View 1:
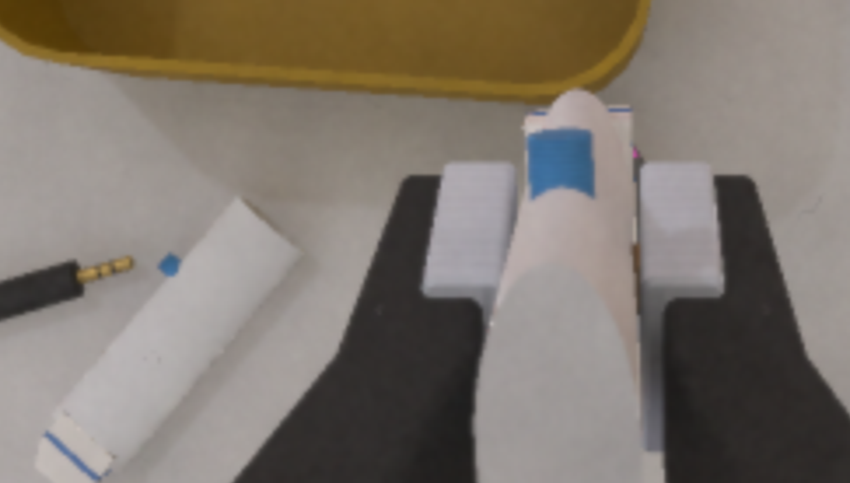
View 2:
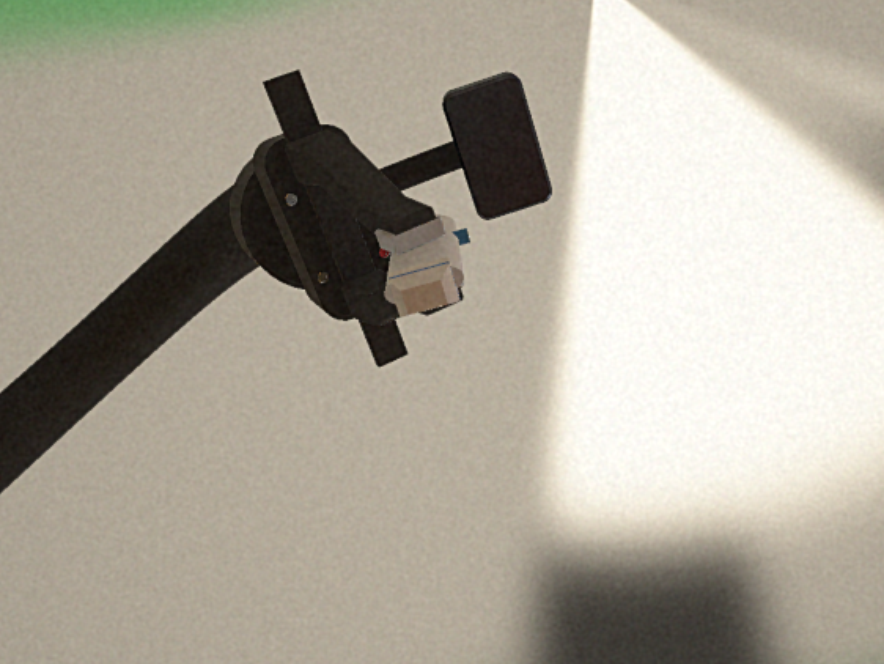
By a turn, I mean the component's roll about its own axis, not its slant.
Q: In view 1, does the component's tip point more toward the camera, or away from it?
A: Away
